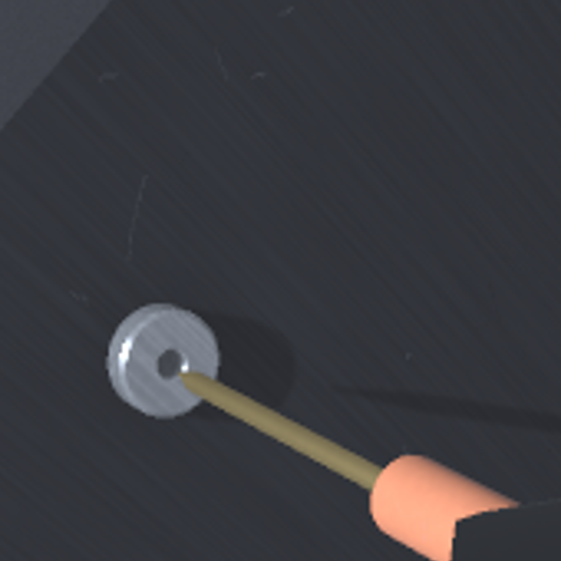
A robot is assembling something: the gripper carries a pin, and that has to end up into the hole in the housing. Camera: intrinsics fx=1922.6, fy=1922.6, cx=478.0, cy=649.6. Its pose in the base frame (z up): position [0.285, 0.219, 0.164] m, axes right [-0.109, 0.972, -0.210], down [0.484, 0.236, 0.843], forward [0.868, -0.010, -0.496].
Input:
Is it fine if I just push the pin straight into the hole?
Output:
Yes. It's lined up and straight, so guide it straight in.

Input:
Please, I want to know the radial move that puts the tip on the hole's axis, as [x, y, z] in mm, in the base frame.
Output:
[0.0, 0.3, -0.3]

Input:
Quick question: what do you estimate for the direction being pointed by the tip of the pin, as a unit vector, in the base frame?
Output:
[0.55, -0.63, -0.55]

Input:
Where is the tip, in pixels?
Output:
[179, 373]

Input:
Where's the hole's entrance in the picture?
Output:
[172, 365]

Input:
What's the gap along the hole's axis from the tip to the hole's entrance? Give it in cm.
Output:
0.23 cm

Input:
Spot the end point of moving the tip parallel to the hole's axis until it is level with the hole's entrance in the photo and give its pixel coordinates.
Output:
[167, 367]
